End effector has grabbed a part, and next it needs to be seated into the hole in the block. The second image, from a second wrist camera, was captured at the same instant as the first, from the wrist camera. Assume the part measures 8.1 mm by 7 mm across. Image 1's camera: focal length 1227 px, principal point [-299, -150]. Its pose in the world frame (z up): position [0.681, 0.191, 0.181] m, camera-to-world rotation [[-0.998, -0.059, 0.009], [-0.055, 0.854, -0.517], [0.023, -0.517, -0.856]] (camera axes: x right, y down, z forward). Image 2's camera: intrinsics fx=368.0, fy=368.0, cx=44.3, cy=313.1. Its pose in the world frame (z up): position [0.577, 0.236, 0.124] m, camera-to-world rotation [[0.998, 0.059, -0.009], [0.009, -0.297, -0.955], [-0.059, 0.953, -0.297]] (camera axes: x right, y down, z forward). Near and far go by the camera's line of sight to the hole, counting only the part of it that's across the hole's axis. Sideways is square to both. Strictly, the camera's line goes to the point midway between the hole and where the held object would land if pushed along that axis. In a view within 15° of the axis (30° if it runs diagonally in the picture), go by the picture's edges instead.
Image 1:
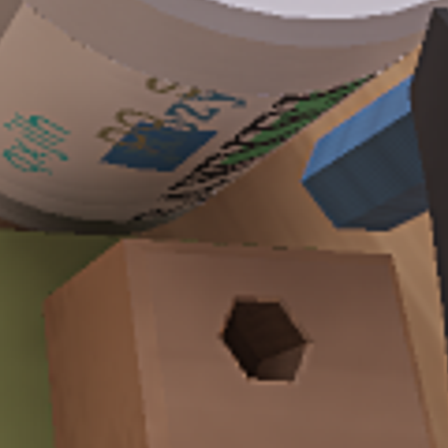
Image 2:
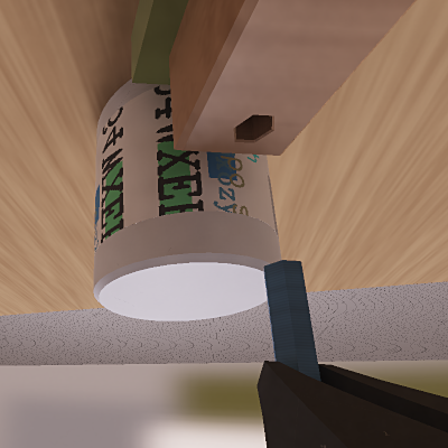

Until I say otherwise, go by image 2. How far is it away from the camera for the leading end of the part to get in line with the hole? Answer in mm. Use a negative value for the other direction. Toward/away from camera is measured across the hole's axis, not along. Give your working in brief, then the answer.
Image 2: leading end at [281, 266], hole at [253, 129]
Image 1: leading end at [350, 186], hole at [266, 339]
Let g be the gap along the axis, d the offset away from image 2's camera, and s the offset to the right in image 2
s ≈ 1.6 mm
In image 2 it looks 29.9 mm out along the axis: 0.77 g + 0.64 d - 0.01 s = 29.9
In image 1 it looks -7.5 mm across the axis (down is positive): -0.98 d + 0.19 s = -7.5
Solving: g = 32.2 mm, d = 8.0 mm
Answer: -8.0
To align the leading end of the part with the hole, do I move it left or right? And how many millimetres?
Left, 1.6 mm
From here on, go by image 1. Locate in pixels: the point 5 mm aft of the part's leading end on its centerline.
[381, 167]
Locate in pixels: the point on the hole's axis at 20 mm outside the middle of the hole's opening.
[364, 298]
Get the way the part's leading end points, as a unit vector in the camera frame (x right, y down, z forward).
[-0.02, 0.52, 0.86]
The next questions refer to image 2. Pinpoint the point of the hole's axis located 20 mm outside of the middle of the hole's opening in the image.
[263, 202]
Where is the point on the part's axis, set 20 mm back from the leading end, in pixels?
[294, 354]
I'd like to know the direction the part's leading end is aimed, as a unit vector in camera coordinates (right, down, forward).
[0.06, -0.95, 0.30]
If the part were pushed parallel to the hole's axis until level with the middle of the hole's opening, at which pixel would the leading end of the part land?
[264, 148]
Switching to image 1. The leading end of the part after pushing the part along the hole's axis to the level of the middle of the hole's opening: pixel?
[198, 276]
